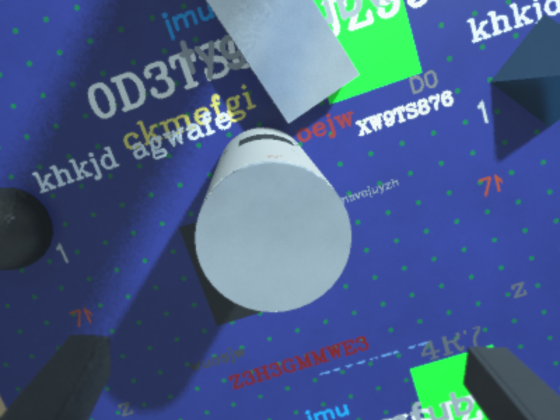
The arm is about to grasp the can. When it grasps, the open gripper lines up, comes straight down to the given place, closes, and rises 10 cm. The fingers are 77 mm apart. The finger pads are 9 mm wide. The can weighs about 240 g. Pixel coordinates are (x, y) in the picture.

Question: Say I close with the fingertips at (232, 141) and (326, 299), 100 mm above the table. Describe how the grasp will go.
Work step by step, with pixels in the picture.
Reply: Way in: clear.
The fingers overlap it by 34 mm from their tips.
Width at the pads: 54 mm
Once gripped, the pads press on it head-on.
Weight: about 240 g
Center of mass: (266, 196), 3 mm horizontally from the middle of where it's gripped
The pads can hold that.
Answer: It's held firmly, and lifts cleanly.
